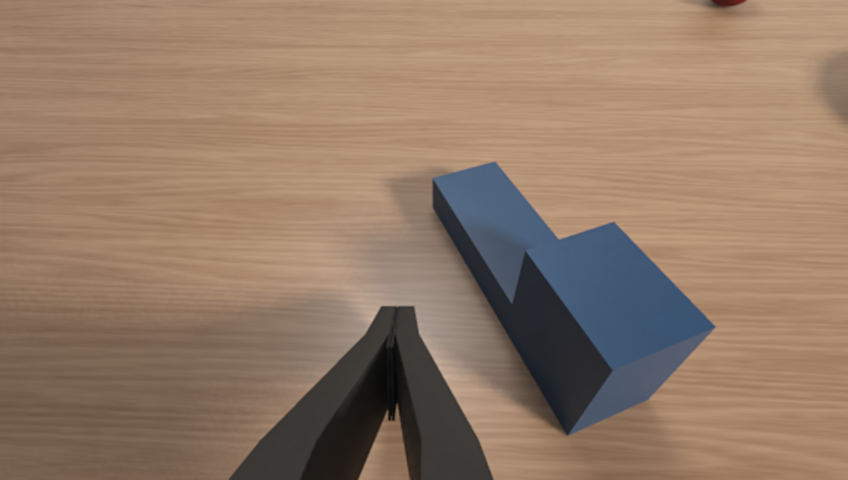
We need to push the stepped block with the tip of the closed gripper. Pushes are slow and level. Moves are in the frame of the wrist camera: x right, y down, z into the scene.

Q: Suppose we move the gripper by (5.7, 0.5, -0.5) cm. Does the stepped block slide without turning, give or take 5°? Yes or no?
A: No

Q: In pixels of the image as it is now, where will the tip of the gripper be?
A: (579, 354)

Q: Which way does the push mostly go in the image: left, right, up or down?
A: right

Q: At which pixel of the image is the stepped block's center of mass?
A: (546, 284)

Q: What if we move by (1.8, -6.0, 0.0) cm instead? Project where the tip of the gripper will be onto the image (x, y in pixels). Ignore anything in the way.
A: (454, 154)

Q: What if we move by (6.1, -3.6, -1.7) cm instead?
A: (606, 222)
